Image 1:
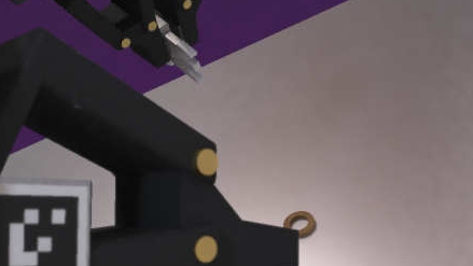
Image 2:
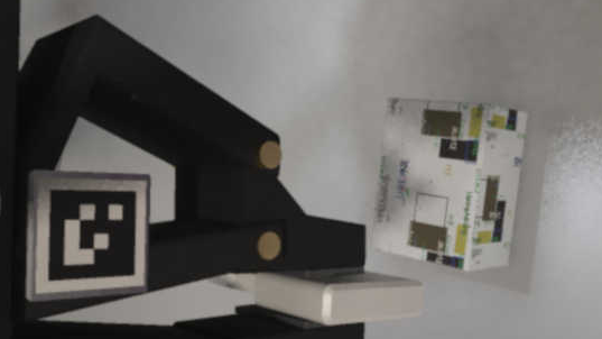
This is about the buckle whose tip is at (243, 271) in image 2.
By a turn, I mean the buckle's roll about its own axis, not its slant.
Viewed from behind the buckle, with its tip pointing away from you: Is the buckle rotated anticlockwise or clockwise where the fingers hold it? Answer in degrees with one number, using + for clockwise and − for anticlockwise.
+2
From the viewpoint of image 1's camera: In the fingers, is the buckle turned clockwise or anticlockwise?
anticlockwise
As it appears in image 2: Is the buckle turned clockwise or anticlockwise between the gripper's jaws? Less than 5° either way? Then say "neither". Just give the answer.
neither
